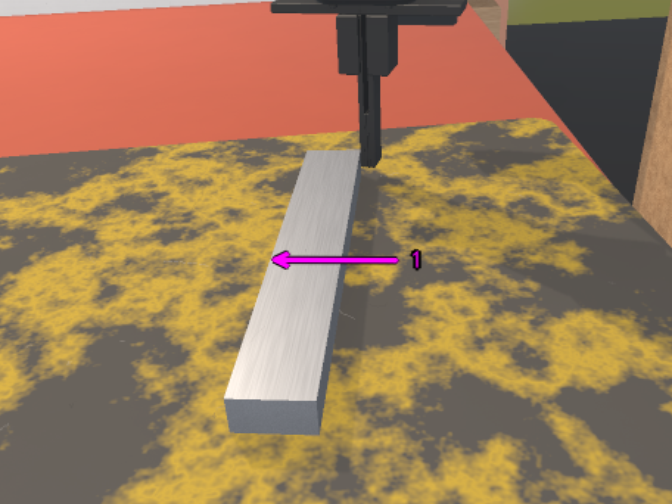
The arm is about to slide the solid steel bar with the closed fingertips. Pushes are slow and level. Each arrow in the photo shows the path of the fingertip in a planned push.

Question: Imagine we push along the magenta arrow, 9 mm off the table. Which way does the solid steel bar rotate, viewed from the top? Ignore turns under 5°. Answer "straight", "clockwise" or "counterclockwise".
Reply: clockwise
